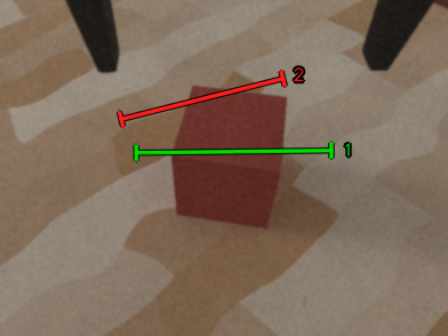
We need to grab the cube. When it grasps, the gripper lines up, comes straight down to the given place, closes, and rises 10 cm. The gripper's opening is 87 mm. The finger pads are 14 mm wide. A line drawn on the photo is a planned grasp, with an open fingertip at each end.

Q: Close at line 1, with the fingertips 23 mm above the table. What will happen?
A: It's held firmly, and lifts cleanly.
